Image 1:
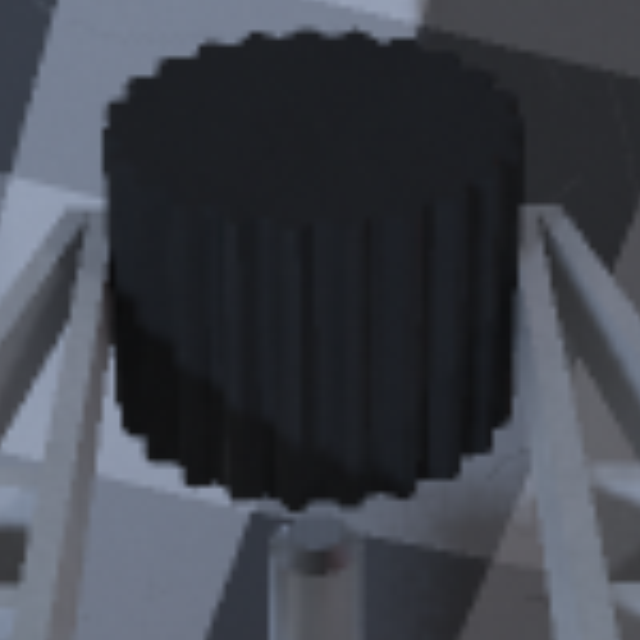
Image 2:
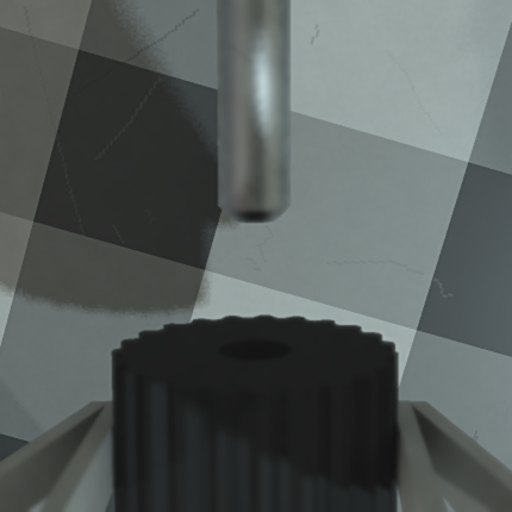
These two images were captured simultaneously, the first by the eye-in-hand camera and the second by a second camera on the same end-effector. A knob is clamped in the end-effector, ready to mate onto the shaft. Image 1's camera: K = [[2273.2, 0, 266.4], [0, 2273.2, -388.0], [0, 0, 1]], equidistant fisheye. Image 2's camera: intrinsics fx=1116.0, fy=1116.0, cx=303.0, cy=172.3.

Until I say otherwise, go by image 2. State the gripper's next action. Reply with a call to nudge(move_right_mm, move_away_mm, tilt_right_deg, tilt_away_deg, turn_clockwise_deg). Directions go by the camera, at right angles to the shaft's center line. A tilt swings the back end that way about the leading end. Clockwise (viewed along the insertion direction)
nudge(0.0, 0.0, 0, 0, 0)
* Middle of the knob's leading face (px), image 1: (315, 390)
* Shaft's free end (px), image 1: (315, 531)
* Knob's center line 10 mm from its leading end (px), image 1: (314, 244)
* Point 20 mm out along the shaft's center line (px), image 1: (314, 253)
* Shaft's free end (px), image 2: (254, 219)
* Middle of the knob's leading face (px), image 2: (255, 349)
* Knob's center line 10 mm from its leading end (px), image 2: (256, 469)
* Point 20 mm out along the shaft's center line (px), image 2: (256, 462)
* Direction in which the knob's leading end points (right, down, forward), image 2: [0.00, -0.99, -0.12]
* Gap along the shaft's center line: 10.6 mm
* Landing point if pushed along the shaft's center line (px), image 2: (254, 219)
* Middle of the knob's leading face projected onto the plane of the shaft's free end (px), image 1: (315, 531)
